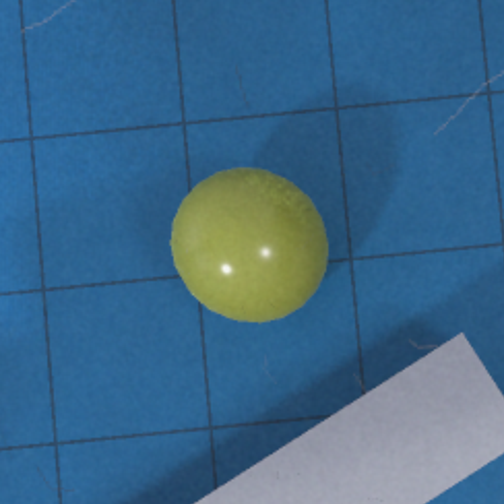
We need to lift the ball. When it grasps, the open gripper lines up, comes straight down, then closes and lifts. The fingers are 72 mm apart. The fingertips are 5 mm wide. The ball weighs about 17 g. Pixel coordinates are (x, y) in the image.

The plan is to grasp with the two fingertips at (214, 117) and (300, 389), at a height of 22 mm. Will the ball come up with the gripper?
Yes.
